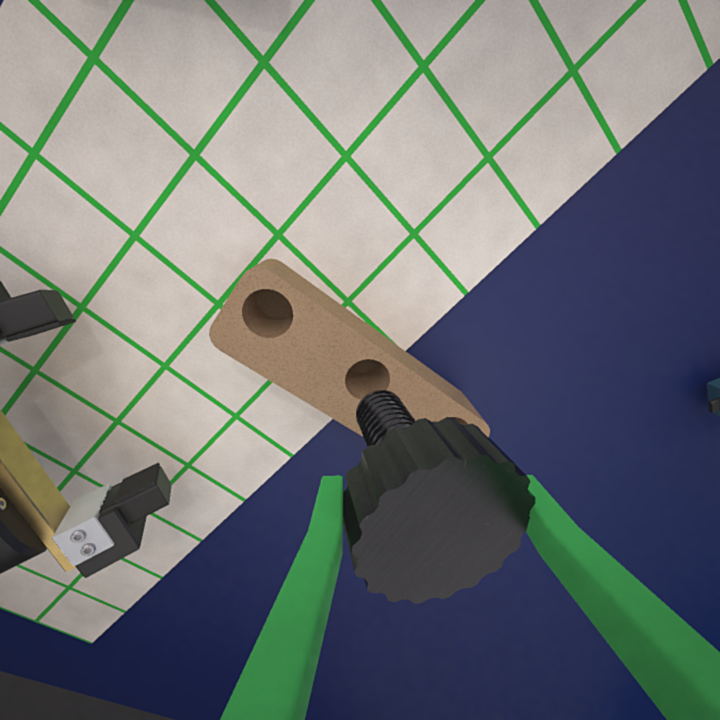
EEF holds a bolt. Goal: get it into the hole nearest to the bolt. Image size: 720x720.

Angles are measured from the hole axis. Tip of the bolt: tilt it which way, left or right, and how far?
8° to the right
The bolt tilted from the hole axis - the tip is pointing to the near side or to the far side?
Near side
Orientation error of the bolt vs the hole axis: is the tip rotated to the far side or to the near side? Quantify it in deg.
Near side, 3°
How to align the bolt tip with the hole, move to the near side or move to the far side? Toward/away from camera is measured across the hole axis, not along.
Near side
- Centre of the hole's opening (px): (367, 380)
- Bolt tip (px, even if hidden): (378, 410)
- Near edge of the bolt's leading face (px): (373, 391)
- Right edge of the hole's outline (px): (389, 374)
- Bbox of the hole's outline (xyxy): [344, 359, 390, 400]
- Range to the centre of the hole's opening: 15.5 cm
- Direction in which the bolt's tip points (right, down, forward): [-0.22, -0.38, 0.90]
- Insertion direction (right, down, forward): [-0.08, -0.37, 0.92]
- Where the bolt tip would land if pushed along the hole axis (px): (372, 387)
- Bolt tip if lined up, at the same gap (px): (373, 403)
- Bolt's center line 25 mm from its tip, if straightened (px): (389, 449)
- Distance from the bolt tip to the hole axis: 4 mm
